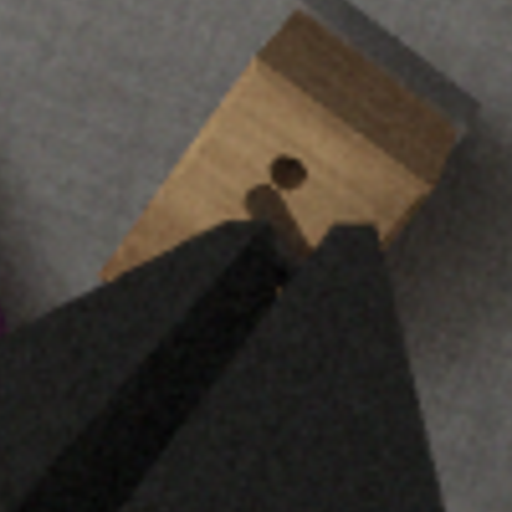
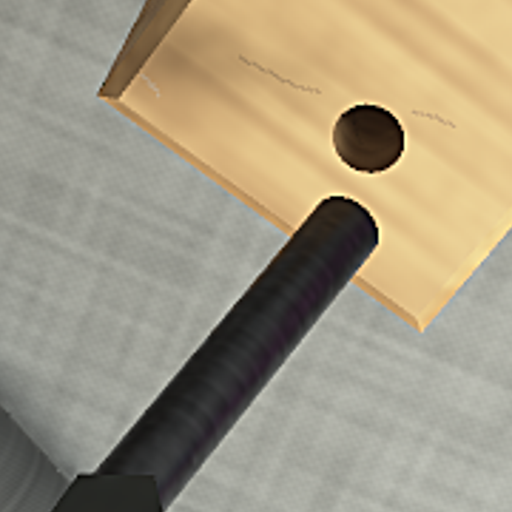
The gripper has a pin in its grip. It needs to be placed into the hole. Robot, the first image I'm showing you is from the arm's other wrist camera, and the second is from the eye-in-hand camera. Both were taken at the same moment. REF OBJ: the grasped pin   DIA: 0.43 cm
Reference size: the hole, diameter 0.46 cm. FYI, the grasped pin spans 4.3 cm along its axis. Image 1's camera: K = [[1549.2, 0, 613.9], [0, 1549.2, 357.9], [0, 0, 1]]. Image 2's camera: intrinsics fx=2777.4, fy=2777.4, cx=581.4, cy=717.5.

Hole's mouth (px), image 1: [287, 172]
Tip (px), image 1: [263, 202]
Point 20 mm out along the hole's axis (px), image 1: [246, 236]
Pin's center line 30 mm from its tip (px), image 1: [292, 258]
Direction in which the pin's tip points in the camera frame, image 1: [-0.30, -0.27, 0.92]
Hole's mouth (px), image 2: [368, 138]
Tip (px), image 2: [346, 227]
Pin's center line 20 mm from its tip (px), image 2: [192, 415]
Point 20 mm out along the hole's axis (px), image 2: [332, 266]
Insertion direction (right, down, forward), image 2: [0.04, -0.55, 0.84]
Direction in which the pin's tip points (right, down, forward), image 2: [0.38, -0.65, 0.66]
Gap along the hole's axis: 1.2 cm
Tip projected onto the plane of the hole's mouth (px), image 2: [367, 151]
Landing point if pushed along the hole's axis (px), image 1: [287, 166]
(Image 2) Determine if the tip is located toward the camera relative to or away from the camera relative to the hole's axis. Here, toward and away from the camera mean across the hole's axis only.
Away
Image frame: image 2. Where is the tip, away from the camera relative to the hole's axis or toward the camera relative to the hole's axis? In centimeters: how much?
Away, 0.1 cm
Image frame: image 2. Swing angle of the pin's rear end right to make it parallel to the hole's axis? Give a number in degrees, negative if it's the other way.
15.7
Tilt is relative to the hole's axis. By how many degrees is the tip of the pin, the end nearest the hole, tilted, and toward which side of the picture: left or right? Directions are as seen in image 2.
15.7° to the right
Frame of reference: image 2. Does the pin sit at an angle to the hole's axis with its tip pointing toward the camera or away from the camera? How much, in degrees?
Toward, 16.3 deg
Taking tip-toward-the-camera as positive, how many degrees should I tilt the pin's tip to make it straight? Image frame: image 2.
-16.3 degrees
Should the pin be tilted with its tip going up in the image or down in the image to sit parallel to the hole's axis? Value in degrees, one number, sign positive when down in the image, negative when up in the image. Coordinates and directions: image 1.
-10.2
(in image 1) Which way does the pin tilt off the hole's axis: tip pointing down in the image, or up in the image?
Down
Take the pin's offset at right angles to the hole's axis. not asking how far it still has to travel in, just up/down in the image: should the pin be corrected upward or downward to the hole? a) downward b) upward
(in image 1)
a
